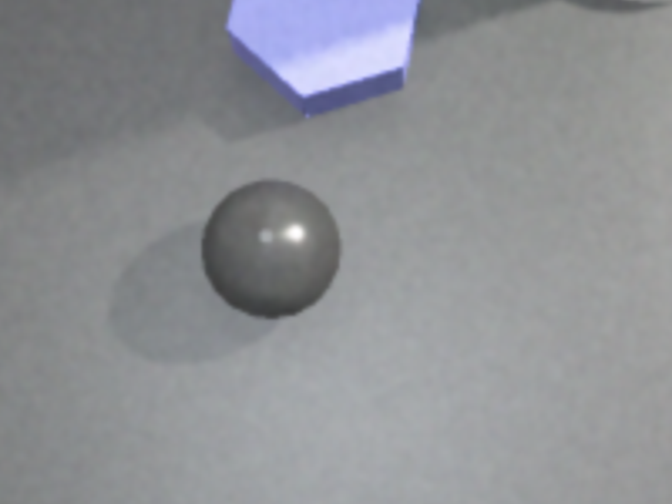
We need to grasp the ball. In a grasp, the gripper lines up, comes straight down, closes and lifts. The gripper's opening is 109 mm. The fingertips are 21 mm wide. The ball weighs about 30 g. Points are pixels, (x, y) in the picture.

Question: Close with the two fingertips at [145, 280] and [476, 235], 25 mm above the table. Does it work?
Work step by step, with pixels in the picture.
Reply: Way in: clear.
The fingers overlap it by 21 mm from their tips.
Width at the pads: 44 mm
Once gripped, the pads press on it about 10° from head-on.
Weight: about 30 g
Center of mass: [271, 249], 5 mm horizontally from the middle of where it's gripped
The pads can hold that.
Answer: Yes.
